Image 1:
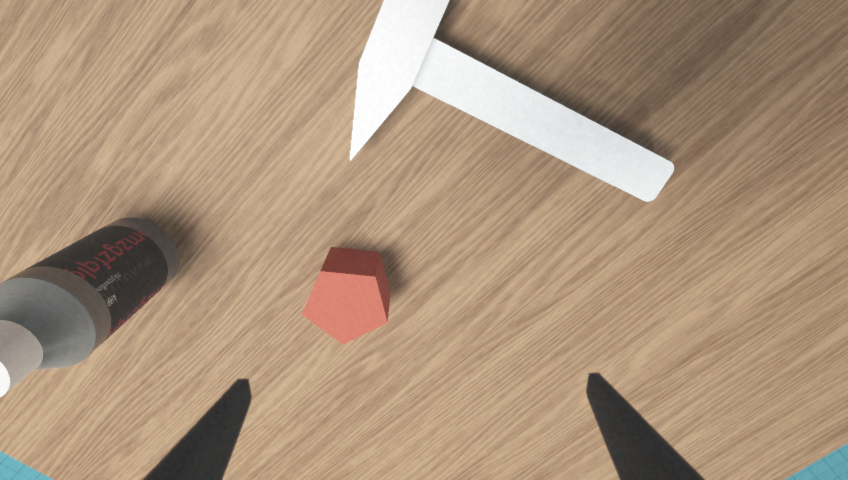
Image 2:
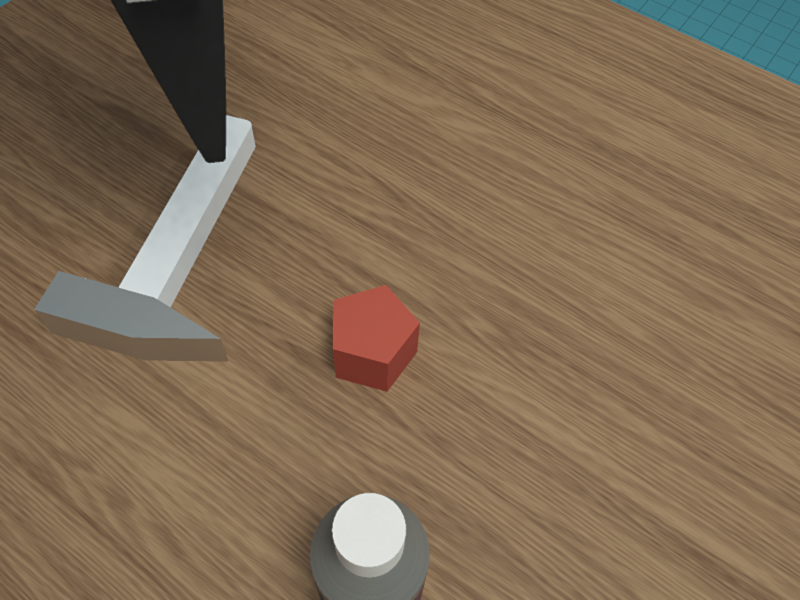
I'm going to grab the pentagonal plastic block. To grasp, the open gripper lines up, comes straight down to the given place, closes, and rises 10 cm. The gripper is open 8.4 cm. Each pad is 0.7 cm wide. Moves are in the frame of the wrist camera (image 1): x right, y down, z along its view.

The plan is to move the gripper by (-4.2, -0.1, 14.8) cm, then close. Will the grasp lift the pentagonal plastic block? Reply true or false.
false
